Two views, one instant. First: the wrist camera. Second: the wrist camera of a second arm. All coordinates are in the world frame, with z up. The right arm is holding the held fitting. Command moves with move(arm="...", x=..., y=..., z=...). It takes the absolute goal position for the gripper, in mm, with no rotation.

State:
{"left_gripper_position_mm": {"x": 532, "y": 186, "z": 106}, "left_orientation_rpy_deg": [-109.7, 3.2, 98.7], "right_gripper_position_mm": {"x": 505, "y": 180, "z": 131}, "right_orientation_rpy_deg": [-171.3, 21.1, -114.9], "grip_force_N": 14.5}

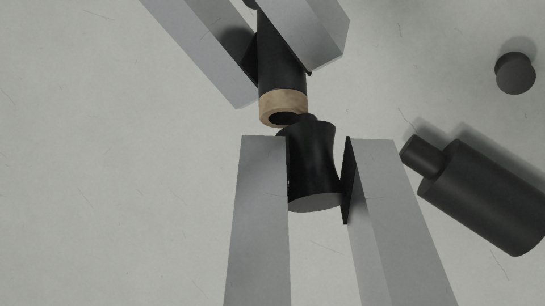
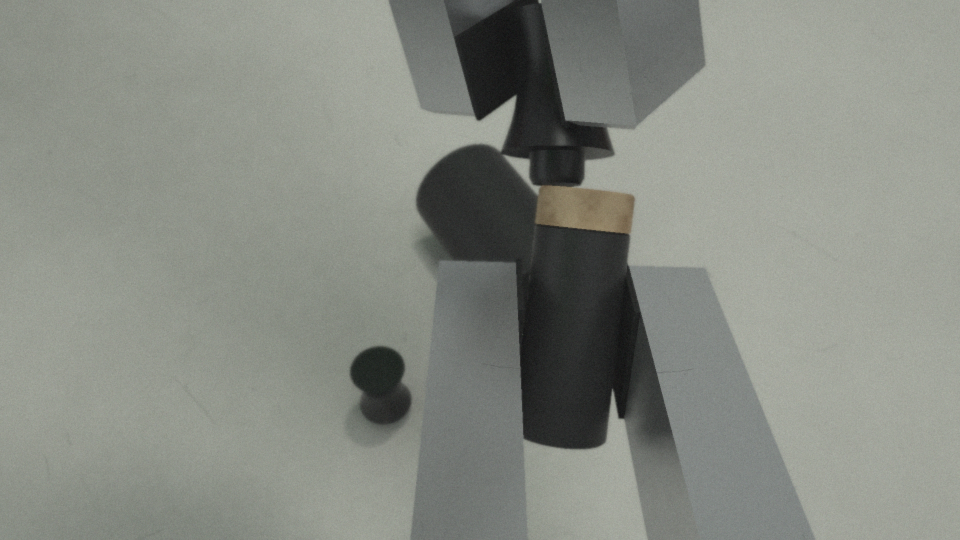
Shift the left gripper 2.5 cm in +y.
move(arm="left", x=532, y=211, z=106)
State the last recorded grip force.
14.5 N
